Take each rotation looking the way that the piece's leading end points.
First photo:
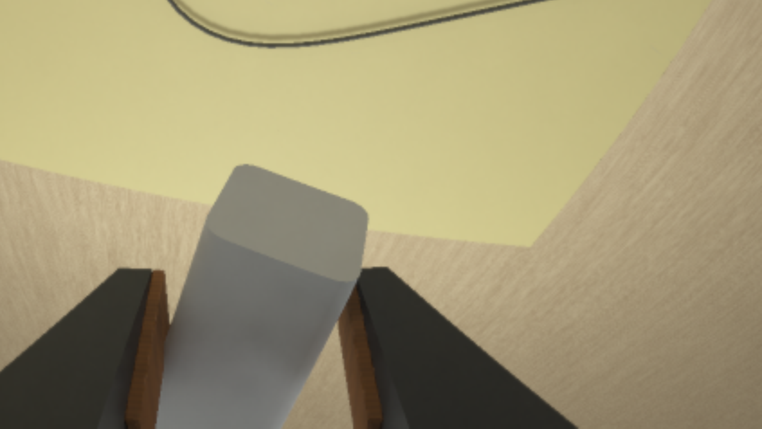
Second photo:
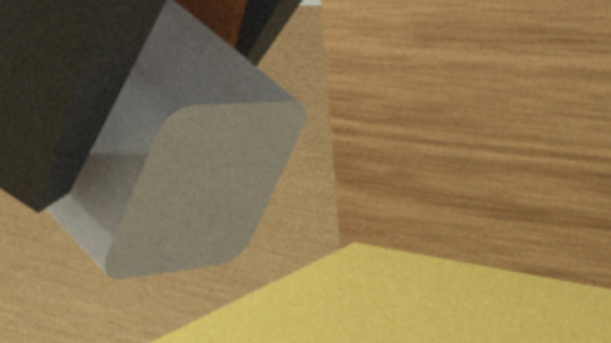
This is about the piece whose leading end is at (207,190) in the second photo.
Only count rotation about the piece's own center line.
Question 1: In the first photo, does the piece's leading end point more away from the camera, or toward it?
toward
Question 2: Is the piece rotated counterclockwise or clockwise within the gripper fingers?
counterclockwise
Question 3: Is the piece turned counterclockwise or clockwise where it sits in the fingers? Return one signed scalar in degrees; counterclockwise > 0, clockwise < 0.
13
